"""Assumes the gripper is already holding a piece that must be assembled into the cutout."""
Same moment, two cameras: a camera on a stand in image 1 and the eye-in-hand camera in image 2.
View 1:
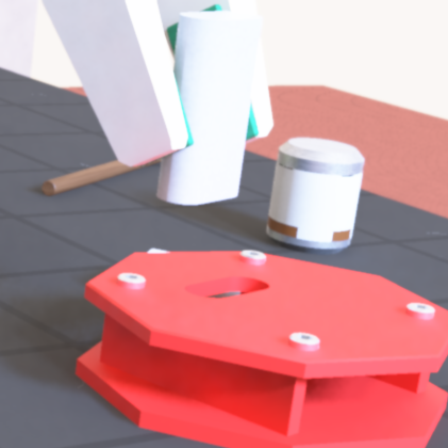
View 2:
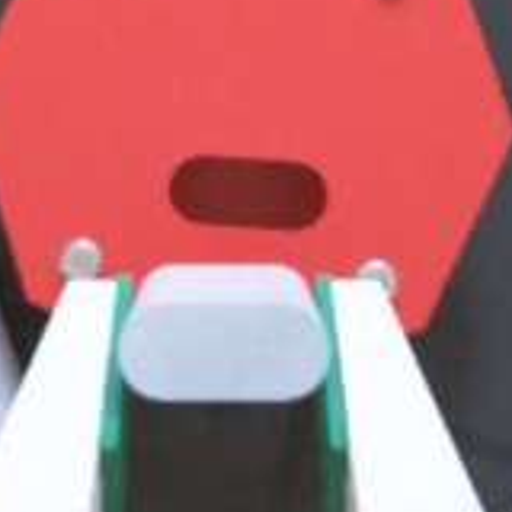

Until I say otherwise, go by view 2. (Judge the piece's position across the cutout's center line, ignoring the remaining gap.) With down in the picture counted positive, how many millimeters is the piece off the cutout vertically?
11 mm

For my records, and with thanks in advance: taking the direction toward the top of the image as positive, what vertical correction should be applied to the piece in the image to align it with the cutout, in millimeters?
+11 mm

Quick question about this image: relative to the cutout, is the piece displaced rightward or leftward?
It's displaced leftward.

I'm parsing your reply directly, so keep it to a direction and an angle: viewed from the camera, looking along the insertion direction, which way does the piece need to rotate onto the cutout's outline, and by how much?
clockwise 4°

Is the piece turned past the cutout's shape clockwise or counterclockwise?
counterclockwise

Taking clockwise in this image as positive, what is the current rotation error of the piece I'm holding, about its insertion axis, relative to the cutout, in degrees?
-4°
